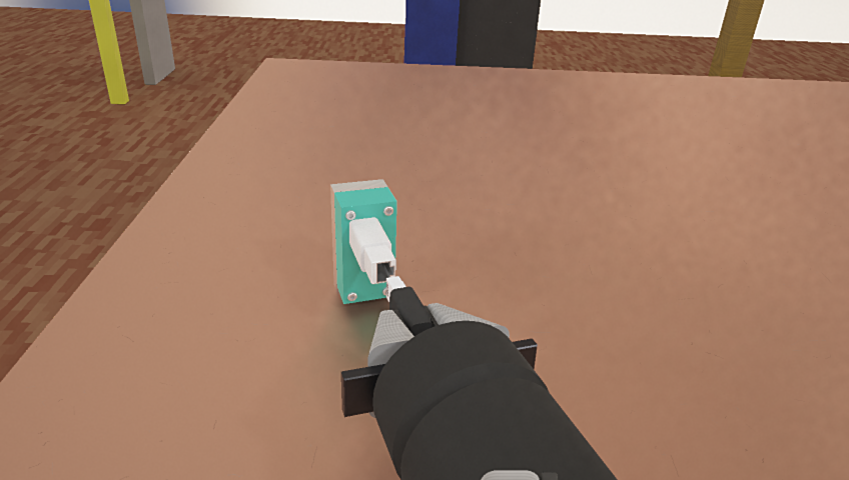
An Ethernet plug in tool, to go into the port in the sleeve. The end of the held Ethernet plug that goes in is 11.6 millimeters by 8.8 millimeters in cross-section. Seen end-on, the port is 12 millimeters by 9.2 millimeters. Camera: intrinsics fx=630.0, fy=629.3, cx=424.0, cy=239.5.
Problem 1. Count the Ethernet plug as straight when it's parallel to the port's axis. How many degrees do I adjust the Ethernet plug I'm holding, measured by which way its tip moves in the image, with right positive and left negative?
2°
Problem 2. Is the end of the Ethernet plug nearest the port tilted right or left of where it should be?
left
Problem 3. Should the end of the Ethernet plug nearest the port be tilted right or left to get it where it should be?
right
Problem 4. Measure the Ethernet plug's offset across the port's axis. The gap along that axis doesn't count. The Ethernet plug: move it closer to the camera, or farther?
Farther
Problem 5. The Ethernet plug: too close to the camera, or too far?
Too close
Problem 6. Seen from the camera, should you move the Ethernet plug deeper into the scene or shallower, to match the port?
Deeper
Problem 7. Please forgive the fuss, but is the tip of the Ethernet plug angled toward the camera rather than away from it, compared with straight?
No
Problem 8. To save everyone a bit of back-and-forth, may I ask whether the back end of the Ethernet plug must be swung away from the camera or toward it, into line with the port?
Away
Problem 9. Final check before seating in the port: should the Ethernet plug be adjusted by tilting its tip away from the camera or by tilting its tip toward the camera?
It should be adjusted by tilting its tip 2° toward the camera.
